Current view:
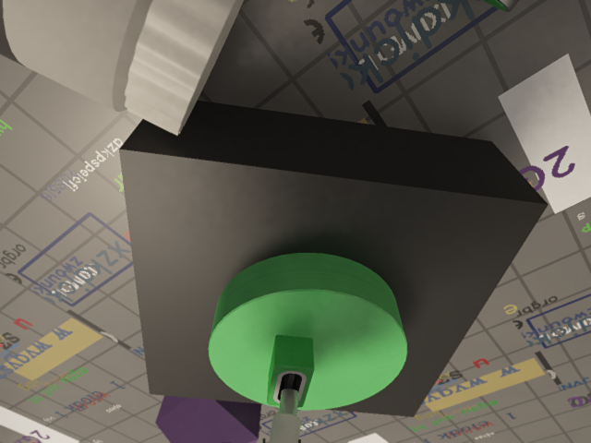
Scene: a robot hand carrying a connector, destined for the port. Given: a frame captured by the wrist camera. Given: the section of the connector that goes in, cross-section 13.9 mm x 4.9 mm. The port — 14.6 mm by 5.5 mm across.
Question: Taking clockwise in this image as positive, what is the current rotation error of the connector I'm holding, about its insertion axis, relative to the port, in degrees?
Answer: -6.5°
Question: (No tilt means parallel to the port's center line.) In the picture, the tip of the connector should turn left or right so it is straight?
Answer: left
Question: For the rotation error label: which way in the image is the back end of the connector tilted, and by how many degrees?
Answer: Left, 5.8°
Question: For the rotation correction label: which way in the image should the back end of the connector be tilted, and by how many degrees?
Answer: Right, 5.8°
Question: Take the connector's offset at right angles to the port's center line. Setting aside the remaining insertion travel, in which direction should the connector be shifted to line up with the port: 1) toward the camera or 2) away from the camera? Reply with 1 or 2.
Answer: 1
